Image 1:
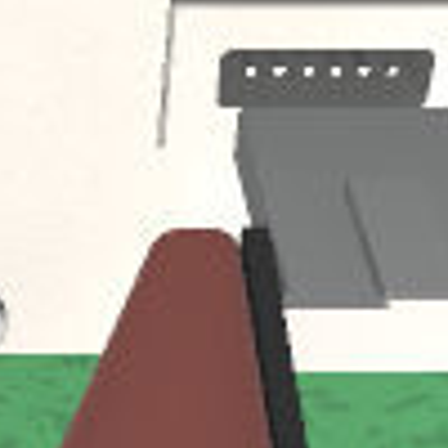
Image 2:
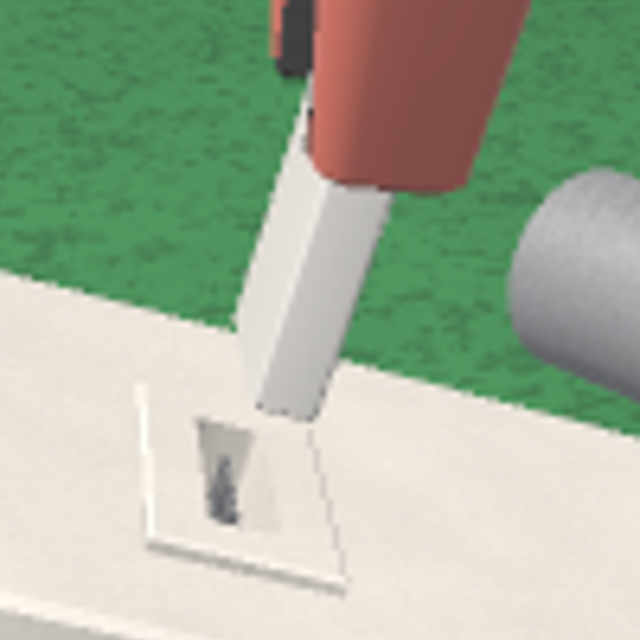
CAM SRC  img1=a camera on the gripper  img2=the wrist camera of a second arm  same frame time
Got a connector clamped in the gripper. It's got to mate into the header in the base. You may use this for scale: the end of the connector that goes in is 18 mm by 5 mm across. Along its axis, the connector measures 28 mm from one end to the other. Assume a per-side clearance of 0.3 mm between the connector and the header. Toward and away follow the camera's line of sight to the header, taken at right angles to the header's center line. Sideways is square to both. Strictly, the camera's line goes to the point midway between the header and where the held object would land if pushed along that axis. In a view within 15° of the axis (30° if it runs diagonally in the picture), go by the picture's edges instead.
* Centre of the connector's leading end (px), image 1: [343, 132]
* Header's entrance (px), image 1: [324, 79]
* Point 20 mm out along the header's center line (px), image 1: [368, 204]
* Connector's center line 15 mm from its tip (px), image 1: [378, 233]
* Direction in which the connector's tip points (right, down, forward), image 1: [0.00, -0.61, 0.79]
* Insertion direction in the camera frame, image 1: [0.00, -0.61, 0.79]
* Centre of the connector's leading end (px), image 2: [272, 369]
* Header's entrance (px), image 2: [237, 474]
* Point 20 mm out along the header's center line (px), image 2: [317, 234]
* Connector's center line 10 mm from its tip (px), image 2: [313, 246]
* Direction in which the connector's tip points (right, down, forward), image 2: [-0.30, 0.88, 0.38]
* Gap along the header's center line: 9.0 mm
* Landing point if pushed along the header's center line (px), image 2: [237, 474]
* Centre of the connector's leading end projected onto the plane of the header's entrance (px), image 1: [324, 79]
